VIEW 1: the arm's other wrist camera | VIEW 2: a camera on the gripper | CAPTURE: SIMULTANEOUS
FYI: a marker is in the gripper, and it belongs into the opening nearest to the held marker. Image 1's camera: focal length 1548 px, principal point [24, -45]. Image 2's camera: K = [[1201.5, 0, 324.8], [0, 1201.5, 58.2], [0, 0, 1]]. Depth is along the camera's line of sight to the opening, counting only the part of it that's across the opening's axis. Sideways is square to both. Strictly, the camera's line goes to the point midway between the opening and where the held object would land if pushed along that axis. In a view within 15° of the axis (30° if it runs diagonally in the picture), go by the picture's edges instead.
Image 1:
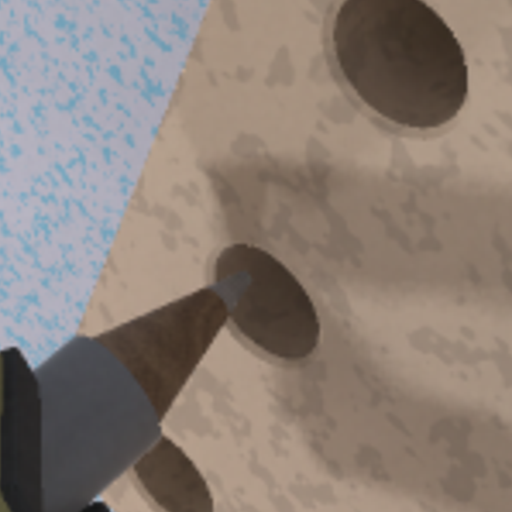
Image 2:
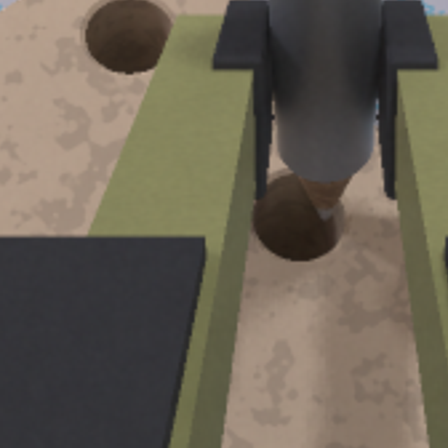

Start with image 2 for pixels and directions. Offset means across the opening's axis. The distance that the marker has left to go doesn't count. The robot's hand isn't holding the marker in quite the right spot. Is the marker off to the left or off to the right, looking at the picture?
It's off to the right.
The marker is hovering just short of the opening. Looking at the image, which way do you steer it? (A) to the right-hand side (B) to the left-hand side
B
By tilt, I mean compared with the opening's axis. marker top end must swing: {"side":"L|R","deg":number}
{"side":"R","deg":9}
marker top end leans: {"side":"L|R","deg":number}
{"side":"L","deg":9}
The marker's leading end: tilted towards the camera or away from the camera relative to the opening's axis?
Towards
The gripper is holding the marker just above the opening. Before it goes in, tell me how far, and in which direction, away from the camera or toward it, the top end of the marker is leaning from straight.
8 degrees, away from the camera
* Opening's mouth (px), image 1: [260, 305]
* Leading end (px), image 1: [247, 275]
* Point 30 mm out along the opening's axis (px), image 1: [61, 474]
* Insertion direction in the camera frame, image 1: [0.71, -0.39, 0.59]
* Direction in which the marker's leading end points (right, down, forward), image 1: [0.75, -0.50, 0.43]
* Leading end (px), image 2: [325, 215]
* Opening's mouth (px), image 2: [299, 214]
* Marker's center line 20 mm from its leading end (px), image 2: [325, 135]
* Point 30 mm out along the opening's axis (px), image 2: [323, 124]
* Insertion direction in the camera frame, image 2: [-0.12, 0.48, 0.87]
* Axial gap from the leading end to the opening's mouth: 0.3 mm
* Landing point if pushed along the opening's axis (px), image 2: [325, 216]
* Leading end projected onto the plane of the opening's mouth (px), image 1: [249, 274]
